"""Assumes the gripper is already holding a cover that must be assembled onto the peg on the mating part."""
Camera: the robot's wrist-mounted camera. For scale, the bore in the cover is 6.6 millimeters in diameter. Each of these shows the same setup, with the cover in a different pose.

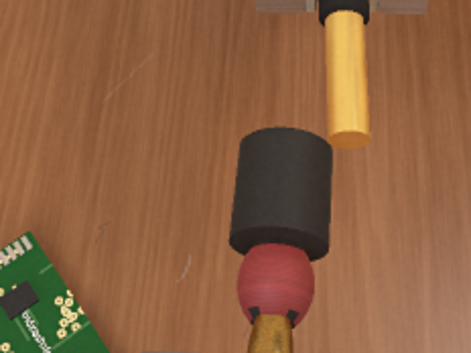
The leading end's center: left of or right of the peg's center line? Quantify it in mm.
10 mm left

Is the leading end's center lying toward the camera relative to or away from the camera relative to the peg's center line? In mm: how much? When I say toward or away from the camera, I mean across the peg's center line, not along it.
1 mm toward

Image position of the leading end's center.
(286, 148)

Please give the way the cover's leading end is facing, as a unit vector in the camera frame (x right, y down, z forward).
[0.09, -0.80, 0.59]

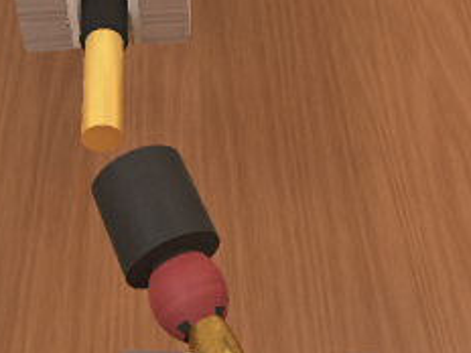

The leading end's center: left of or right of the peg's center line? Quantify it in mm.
5 mm right

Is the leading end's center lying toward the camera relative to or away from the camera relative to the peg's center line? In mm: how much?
0 mm

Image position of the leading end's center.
(136, 173)

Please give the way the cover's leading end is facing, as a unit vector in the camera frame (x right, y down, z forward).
[-0.43, -0.70, 0.57]

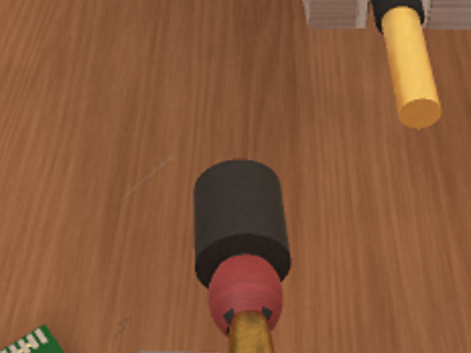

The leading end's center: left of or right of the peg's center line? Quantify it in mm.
29 mm left

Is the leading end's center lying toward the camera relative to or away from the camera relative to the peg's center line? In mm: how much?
13 mm away

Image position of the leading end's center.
(237, 189)

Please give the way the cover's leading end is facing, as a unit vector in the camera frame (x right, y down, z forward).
[-0.08, -0.56, 0.82]
